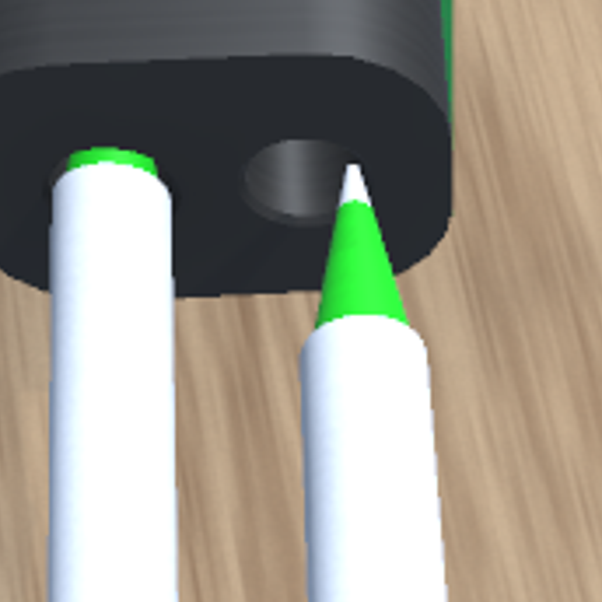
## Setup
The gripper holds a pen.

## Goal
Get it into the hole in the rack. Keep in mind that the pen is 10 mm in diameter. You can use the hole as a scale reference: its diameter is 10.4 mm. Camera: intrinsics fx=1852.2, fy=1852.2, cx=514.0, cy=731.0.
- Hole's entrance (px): (306, 184)
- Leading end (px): (352, 168)
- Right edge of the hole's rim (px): (366, 182)
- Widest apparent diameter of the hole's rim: 121 px
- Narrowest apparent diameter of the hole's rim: 77 px
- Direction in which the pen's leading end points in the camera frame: [-0.08, -0.85, 0.52]
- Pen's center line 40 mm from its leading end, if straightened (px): (378, 596)
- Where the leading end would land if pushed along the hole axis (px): (351, 154)
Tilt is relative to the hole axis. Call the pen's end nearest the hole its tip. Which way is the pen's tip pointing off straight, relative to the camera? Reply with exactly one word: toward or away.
away
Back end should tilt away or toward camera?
away
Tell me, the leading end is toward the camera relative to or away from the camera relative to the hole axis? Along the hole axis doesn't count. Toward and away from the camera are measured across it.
Toward
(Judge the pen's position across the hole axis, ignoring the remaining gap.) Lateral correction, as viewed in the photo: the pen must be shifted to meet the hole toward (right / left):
Left
